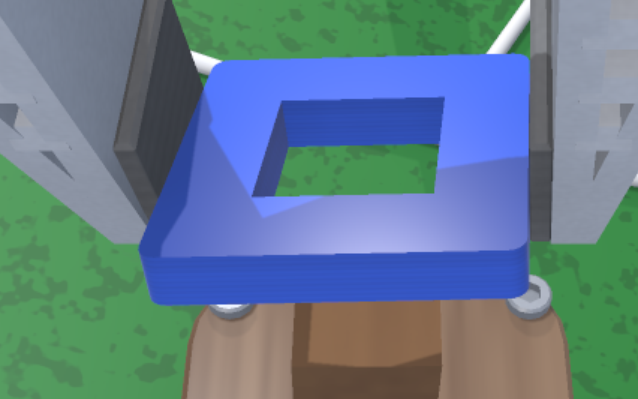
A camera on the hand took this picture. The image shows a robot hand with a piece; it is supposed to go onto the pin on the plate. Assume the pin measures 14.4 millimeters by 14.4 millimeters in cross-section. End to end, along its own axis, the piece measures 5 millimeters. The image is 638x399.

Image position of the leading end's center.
(359, 192)
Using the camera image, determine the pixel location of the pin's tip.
(368, 302)
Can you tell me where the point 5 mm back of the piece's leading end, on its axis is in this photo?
(353, 148)
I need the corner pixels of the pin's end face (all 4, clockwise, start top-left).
(298, 242), (438, 243), (442, 366), (291, 366)
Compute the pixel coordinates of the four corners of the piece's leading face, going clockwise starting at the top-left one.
(223, 105), (531, 98), (529, 300), (146, 308)
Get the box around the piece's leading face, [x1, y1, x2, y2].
[146, 98, 531, 308]
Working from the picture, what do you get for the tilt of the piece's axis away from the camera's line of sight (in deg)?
54.9
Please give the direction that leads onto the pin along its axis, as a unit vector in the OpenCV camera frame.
[-0.11, 0.63, 0.77]
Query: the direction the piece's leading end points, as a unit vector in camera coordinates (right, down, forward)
[0.03, 0.83, 0.55]
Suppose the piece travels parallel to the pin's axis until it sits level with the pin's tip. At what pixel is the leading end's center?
(358, 261)
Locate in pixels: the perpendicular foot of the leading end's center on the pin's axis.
(370, 234)
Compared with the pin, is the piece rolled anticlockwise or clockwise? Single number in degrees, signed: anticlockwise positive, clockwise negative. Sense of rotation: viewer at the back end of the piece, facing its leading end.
-4.9
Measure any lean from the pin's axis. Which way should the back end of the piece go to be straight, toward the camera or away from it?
Toward the camera, by 17.3°.
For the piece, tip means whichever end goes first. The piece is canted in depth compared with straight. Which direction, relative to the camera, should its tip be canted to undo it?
Away from the camera
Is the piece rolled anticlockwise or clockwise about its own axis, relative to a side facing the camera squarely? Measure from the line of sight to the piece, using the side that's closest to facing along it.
Clockwise
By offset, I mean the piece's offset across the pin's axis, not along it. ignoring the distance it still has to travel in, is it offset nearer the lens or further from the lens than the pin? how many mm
further from the lens, 4.9 mm
